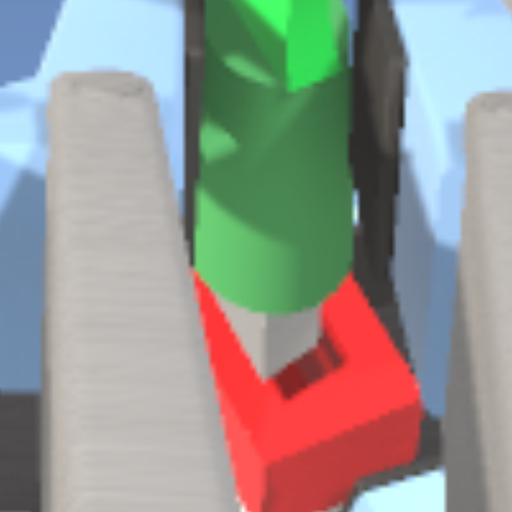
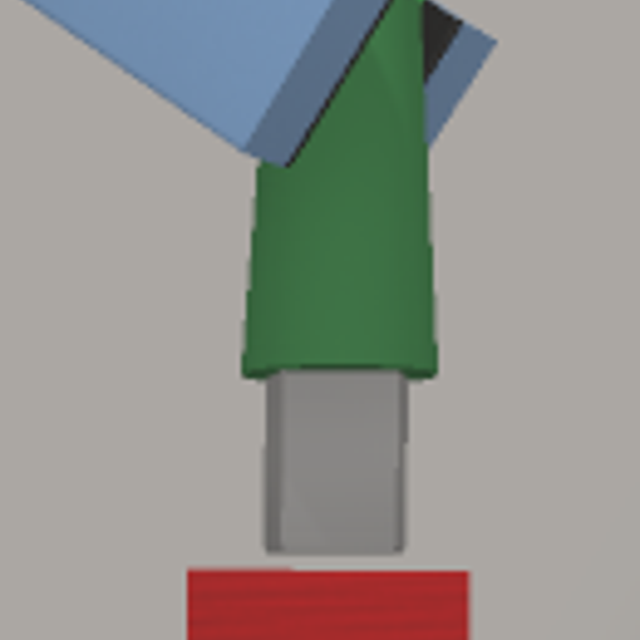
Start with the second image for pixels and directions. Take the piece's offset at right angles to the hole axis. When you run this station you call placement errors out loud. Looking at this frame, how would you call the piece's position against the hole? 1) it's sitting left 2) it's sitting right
2
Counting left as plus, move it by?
1.1 mm
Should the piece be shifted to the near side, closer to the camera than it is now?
Yes
